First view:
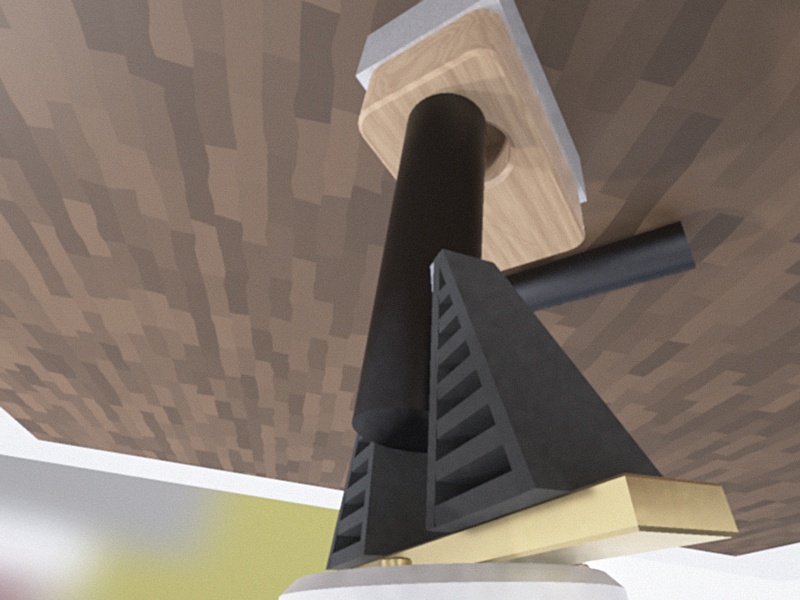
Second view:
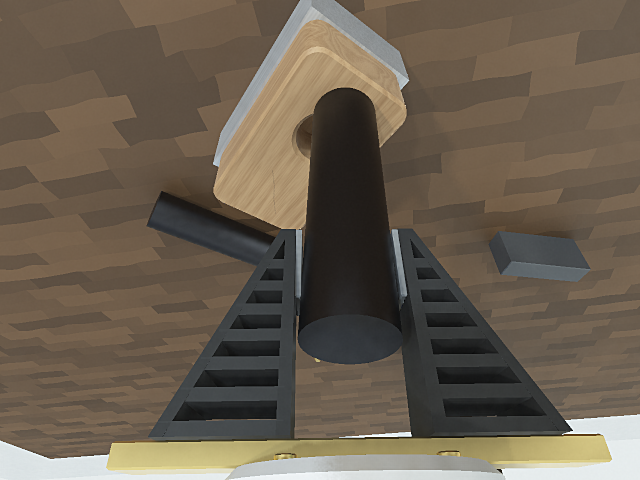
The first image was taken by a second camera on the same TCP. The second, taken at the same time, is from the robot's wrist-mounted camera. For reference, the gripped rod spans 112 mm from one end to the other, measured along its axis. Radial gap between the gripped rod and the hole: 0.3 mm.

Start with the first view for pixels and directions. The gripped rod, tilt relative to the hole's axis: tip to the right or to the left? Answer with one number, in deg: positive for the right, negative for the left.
1
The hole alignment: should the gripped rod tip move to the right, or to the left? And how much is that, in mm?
right, 10 mm
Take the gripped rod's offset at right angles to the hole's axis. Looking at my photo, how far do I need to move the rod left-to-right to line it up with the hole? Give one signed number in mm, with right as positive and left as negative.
+10 mm
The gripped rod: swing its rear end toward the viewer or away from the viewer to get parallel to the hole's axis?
toward
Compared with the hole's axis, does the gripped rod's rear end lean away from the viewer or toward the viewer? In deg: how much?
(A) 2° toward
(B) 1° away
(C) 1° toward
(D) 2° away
D
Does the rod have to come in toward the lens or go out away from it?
out
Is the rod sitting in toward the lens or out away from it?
in
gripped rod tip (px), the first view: (446, 129)
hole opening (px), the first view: (472, 158)
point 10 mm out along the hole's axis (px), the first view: (471, 174)
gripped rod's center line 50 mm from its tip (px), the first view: (434, 232)
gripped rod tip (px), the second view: (344, 116)
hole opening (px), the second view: (325, 141)
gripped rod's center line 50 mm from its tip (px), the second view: (346, 189)
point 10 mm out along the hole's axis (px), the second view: (326, 154)
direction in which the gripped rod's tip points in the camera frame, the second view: [0.03, -0.75, 0.66]
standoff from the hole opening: 2 mm
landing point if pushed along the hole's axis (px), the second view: (343, 114)
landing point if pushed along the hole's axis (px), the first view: (446, 125)
